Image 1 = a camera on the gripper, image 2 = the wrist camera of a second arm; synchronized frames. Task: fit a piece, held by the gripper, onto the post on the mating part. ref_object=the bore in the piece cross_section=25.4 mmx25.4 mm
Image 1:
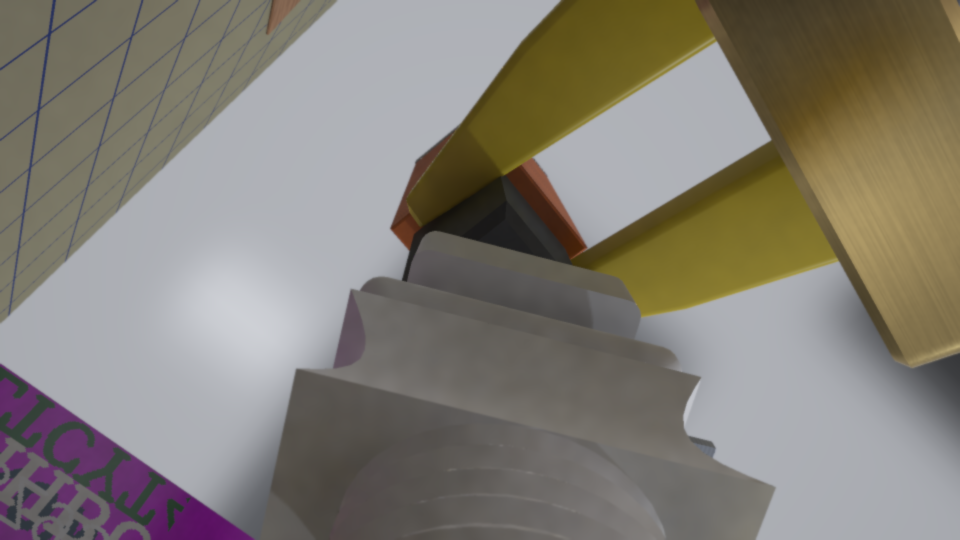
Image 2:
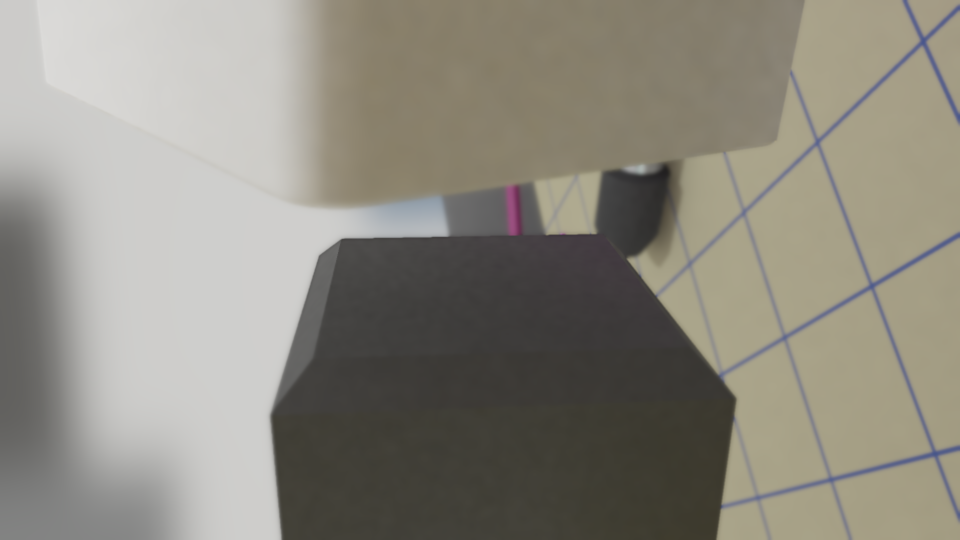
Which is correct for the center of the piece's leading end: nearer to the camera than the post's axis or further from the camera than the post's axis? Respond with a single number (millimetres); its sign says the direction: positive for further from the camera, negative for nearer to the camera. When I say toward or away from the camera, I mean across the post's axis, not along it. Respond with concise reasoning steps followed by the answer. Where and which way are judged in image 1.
Image 1: leading end at (500, 350), post at (496, 297)
Image 2: leading end at (408, 112), post at (486, 283)
Let g be the gap along the axis, d the offset away from image 1's camera, and s the offset to the right in image 1
s ≈ -0.3 mm
In image 1 it looks 8.7 mm out along the axis: 0.32 g + 0.95 d = 8.7
In image 2 it looks 10.5 mm out along the axis: 0.93 g + 0.16 d - 0.33 s = 10.5
Solving: g = 10.2 mm, d = 5.7 mm
=> 5.7
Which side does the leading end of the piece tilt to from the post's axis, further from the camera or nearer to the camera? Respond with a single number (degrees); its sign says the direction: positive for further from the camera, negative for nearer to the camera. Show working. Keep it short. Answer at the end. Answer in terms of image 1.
If it were straight, the piece would be seen about 23° from end-on
It's seen about 20° from end-on
Its back end leans 23 - 20 = 3° nearer to the camera, so its leading end points further from the camera
=> 3
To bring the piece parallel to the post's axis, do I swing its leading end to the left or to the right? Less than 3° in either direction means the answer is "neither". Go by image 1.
neither
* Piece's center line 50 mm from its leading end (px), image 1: (502, 521)
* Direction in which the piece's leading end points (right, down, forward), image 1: [0.02, -0.24, 0.97]
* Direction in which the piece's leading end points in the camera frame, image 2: [-0.07, 0.94, 0.34]
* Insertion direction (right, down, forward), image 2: [-0.01, 0.94, 0.35]
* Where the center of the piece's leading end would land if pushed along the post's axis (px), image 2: (411, 266)
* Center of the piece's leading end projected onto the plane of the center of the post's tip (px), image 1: (498, 328)
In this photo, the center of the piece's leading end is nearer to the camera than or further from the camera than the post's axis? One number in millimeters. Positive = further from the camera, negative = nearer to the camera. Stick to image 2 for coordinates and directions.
3.1
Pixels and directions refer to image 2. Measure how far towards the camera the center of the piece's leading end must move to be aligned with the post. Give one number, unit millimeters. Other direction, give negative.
3.1
